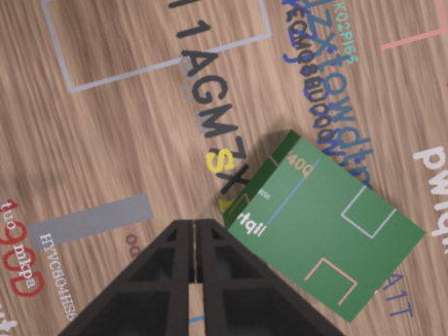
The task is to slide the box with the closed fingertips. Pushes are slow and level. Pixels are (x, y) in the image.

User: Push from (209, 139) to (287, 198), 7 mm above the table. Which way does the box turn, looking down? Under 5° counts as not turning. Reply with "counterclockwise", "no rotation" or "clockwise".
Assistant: no rotation
